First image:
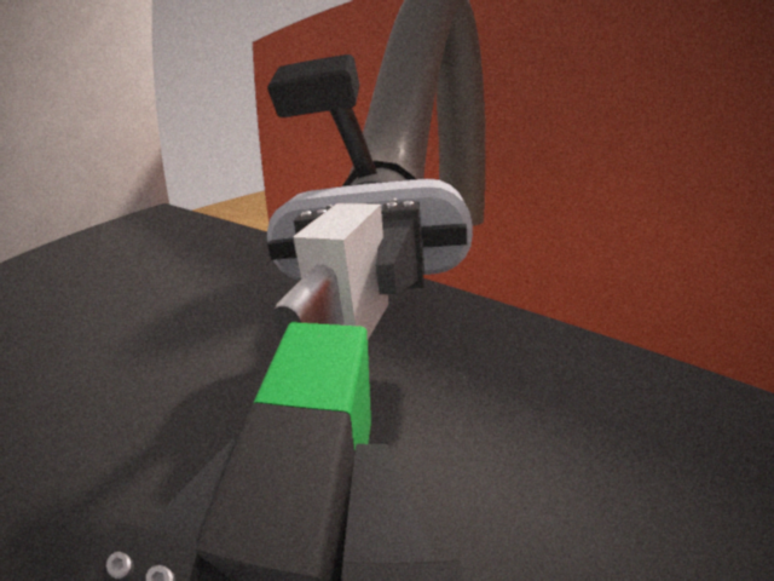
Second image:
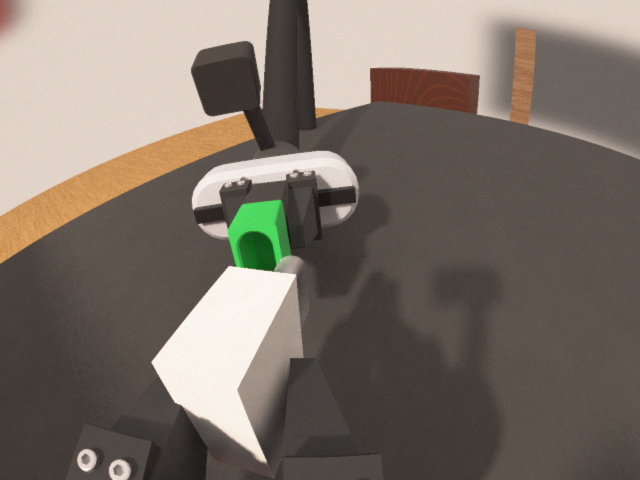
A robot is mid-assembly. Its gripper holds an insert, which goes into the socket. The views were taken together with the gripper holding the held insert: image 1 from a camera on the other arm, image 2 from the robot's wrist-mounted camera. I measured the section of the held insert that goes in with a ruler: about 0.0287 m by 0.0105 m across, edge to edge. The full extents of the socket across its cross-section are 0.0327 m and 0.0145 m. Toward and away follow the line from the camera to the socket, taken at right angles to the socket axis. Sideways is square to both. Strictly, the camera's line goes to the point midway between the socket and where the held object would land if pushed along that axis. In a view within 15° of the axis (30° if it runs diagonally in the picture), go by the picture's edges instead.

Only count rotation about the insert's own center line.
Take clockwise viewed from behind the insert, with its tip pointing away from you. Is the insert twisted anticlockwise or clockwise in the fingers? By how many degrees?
2° anticlockwise
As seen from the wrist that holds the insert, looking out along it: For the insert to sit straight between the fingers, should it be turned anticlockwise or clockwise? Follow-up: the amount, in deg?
2° clockwise
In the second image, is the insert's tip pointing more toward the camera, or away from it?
Away
